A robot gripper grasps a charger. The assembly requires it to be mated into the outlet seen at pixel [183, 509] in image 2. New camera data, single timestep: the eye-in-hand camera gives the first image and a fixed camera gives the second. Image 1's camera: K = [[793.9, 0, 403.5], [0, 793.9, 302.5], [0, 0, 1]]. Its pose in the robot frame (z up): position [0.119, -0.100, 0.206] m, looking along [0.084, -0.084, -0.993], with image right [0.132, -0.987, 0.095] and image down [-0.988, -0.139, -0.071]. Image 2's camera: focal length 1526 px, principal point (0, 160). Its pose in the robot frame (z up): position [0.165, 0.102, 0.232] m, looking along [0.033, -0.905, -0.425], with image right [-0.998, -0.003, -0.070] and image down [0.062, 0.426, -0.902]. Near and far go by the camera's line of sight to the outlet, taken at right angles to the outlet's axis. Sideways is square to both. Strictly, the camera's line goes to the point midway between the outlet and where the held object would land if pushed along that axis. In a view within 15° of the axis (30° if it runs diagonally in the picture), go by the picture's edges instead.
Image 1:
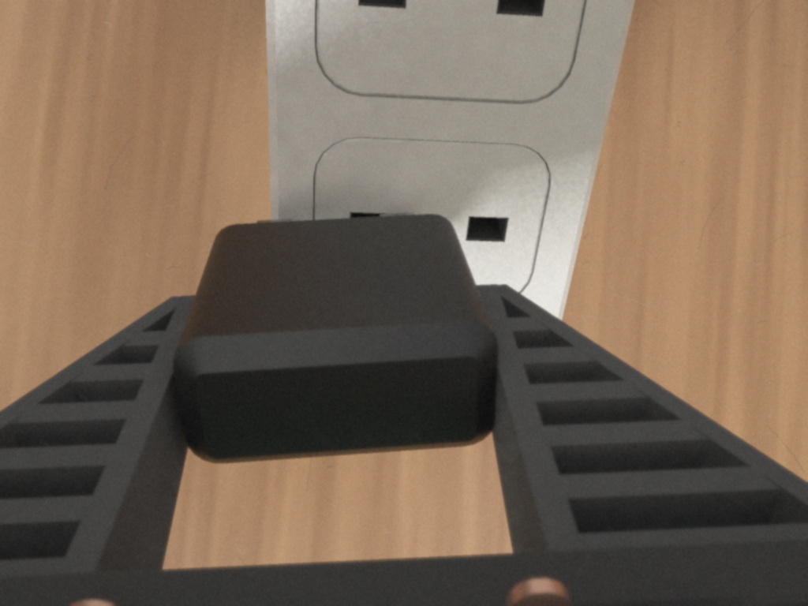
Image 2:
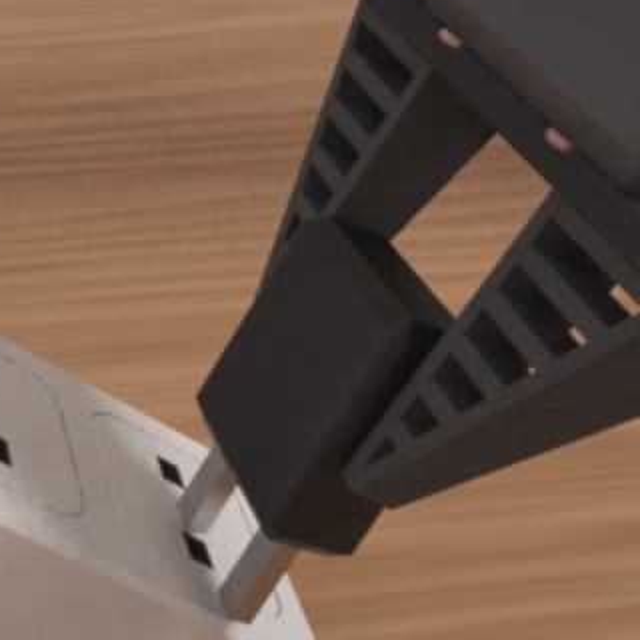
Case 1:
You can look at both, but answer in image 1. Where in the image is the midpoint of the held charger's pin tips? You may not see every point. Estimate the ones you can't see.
(336, 225)

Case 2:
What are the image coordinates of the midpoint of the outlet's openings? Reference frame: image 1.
(428, 227)

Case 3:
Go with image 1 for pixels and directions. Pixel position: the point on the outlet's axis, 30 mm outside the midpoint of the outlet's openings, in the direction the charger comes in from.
(446, 321)

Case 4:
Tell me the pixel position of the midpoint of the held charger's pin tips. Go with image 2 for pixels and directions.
(209, 564)

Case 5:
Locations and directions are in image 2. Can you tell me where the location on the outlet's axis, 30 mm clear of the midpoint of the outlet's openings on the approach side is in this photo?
(289, 384)

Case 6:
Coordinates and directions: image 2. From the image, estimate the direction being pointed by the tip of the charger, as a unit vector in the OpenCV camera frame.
[-0.44, 0.84, 0.32]

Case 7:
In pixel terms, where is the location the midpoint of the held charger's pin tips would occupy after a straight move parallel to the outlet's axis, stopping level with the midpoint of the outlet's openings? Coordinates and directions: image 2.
(203, 572)

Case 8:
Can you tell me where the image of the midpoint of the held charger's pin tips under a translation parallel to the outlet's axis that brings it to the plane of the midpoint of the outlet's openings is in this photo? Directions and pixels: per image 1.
(336, 220)

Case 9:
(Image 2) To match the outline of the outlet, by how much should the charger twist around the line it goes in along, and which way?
Clockwise, 5°.

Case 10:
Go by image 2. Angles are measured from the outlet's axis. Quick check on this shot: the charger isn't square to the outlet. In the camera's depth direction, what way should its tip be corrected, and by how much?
Toward the camera, 4°

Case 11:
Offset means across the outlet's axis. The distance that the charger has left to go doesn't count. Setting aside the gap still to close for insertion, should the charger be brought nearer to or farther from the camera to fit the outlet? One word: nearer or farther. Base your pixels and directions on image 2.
farther

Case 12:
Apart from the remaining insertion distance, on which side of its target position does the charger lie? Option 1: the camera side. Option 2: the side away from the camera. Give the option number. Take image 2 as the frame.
1

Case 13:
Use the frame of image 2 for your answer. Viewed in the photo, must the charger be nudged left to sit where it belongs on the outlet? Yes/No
Yes

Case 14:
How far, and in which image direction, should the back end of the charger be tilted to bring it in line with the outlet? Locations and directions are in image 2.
7° to the right
